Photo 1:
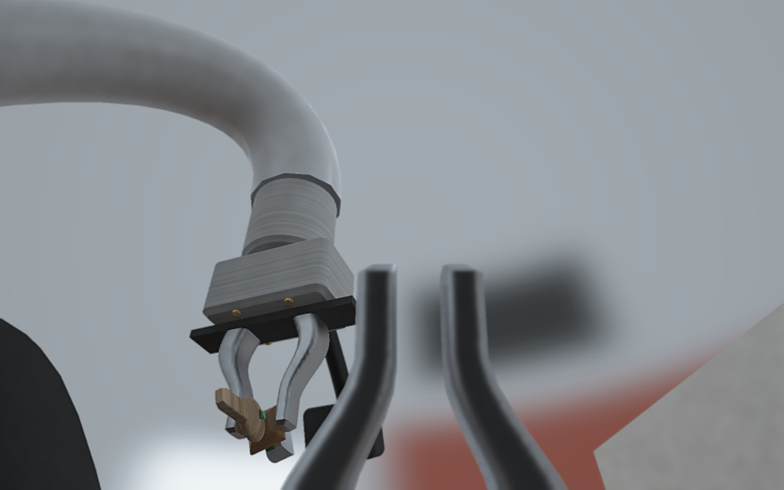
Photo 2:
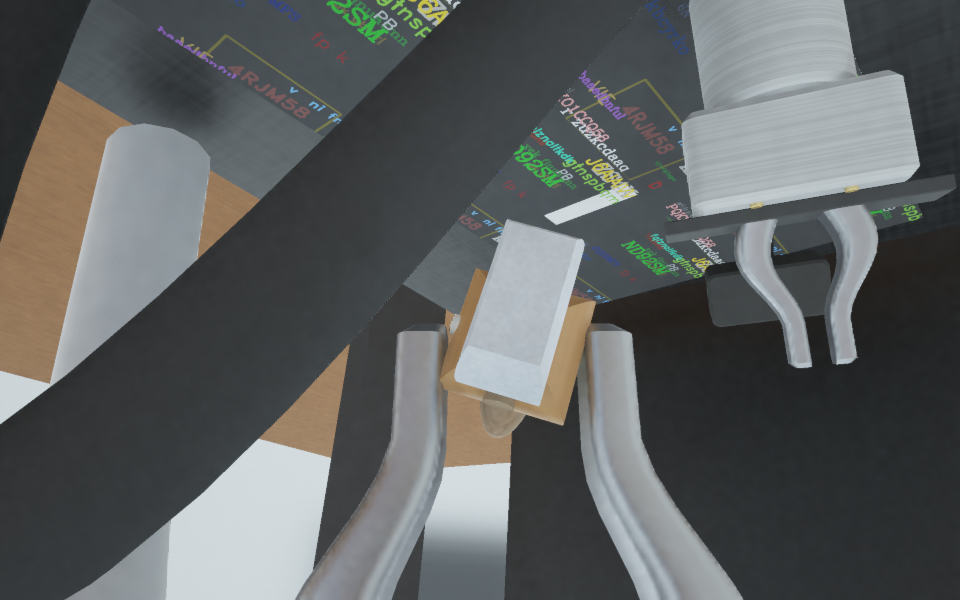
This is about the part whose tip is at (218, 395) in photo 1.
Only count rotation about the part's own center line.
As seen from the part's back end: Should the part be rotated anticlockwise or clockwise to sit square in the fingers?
anticlockwise

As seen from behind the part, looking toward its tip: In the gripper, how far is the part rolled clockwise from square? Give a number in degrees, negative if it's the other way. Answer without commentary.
17

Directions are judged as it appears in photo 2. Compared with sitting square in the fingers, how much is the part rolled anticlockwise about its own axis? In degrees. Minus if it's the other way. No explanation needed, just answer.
-17
